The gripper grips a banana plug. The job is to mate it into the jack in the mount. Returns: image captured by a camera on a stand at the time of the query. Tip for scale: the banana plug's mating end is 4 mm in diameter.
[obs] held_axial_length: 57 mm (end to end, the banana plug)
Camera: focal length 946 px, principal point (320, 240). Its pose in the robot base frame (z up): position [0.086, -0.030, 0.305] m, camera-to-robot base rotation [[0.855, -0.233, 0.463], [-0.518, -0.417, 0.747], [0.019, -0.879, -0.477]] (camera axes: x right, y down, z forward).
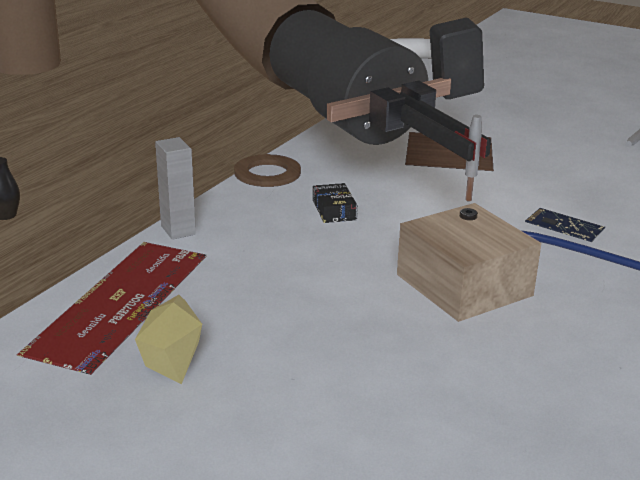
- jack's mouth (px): (468, 211)
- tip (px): (468, 200)
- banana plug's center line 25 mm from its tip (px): (472, 164)
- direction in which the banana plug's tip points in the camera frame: [-0.01, 0.86, 0.51]
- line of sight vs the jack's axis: 64 degrees
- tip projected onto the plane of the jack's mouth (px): (467, 211)

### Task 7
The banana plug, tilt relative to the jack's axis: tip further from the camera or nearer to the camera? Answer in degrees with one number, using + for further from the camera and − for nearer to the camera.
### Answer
+2

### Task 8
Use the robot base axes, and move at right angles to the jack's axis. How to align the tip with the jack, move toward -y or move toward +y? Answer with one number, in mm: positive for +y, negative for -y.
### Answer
-1

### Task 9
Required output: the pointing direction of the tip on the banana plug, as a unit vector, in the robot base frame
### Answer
[0.03, 0.03, -1.00]

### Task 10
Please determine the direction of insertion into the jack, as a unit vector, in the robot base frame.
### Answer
[0.00, 0.00, -1.00]

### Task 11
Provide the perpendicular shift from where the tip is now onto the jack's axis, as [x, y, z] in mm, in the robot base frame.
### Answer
[0.7, -0.6, 0.0]

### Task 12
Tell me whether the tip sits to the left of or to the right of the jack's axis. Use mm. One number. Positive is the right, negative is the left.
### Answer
-1
